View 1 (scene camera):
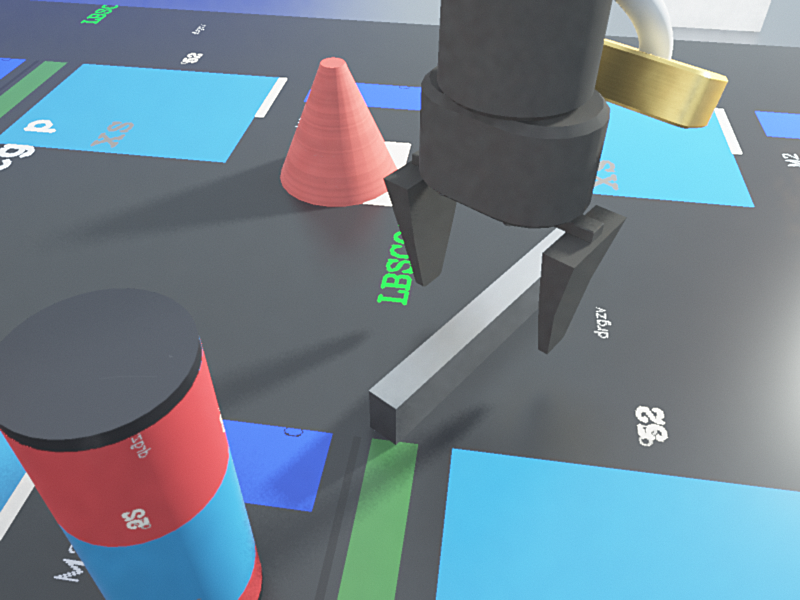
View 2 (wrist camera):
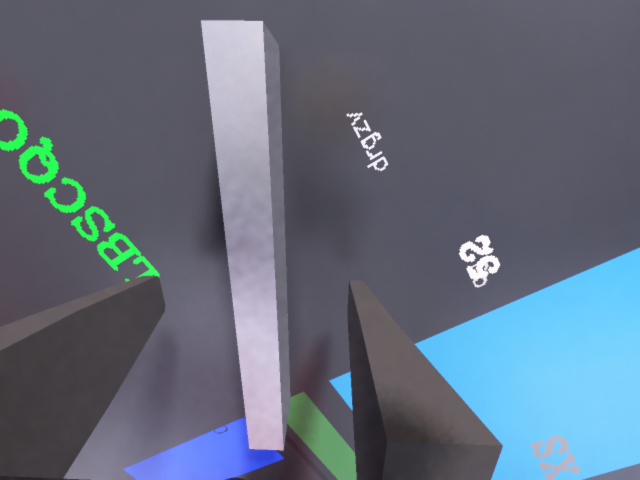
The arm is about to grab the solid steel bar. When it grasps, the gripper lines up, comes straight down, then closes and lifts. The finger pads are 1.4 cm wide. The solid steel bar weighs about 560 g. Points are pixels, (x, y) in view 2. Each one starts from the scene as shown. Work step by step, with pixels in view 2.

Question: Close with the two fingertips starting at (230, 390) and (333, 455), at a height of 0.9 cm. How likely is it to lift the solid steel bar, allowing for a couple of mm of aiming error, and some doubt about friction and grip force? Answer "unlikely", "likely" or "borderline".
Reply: Way in: clear.
The fingers overlap it by 1.7 cm from their tips.
They meet a corner or a slope.
That's too steep for friction to hold.
Answer: unlikely

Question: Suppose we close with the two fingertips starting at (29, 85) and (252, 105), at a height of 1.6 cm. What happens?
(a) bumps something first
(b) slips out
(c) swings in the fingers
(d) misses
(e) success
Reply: Way in: a finger hits the solid steel bar at (258, 82).
Answer: a

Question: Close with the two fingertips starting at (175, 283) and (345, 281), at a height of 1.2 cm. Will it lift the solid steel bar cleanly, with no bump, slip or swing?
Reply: Way in: clear.
The fingers overlap it by 1.5 cm from their tips.
Width at the pads: 1.7 cm
Once gripped, the pads press on it head-on.
Weight: about 560 g
Center of mass: (261, 279), 0.2 cm horizontally from the middle of where it's gripped
The pads can hold that.
Answer: Yes.
